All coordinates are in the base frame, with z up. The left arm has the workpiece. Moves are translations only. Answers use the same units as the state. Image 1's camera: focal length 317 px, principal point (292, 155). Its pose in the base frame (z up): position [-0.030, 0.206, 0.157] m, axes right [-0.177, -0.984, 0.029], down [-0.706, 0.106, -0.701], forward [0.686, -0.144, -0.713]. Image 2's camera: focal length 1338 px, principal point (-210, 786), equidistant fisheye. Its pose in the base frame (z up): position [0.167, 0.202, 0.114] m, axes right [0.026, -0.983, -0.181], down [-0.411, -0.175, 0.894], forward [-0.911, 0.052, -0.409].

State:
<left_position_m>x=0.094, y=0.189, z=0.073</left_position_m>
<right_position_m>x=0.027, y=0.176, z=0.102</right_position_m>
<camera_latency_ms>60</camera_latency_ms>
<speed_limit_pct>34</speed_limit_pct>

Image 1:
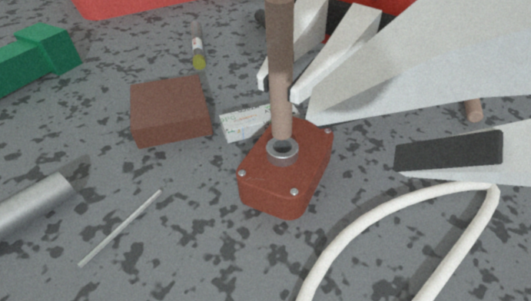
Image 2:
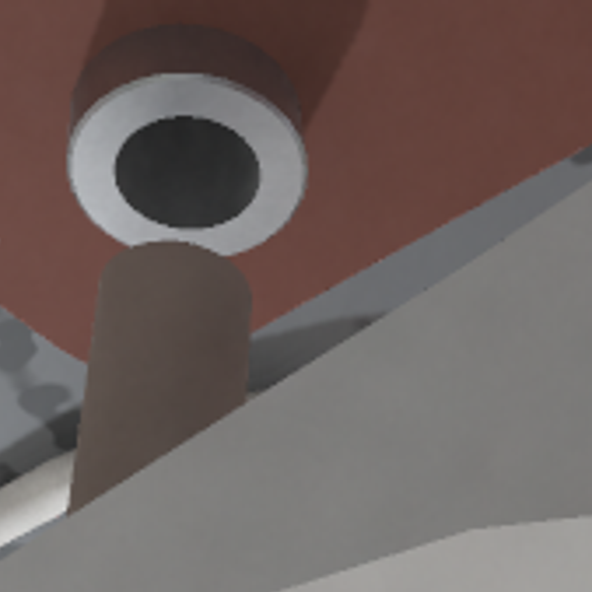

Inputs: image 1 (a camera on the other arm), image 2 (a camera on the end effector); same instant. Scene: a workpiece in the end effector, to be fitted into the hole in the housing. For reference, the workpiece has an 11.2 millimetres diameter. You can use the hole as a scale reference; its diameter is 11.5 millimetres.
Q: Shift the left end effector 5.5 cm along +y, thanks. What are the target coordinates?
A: x=0.094, y=0.244, z=0.073
